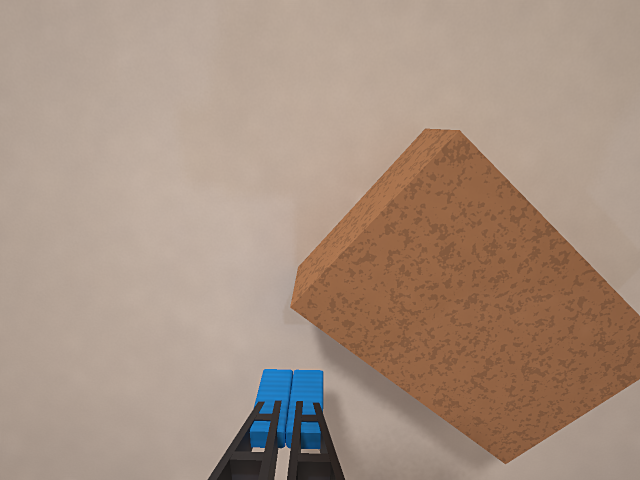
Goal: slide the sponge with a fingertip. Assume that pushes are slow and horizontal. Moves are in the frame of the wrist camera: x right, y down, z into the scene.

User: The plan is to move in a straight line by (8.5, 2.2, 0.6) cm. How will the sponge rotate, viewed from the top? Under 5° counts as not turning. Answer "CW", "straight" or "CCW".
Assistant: CCW

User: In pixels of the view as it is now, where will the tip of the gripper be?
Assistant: (522, 427)

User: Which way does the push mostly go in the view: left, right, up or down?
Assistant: right

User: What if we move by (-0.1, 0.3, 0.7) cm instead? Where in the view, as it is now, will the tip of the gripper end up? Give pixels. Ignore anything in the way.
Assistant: (292, 375)

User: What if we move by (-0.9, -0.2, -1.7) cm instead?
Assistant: (257, 395)

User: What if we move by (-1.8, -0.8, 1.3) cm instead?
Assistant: (249, 343)
